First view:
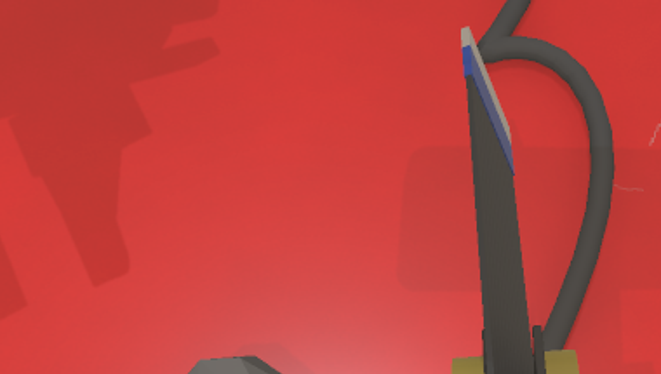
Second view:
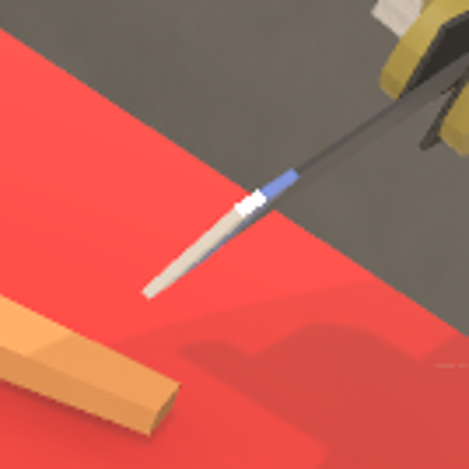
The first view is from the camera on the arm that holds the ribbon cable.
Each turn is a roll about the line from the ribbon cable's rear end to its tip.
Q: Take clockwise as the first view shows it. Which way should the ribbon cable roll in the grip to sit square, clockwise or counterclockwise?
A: clockwise

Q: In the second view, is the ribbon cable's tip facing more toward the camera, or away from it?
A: toward

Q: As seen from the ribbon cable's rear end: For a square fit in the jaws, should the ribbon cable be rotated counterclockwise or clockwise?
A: clockwise
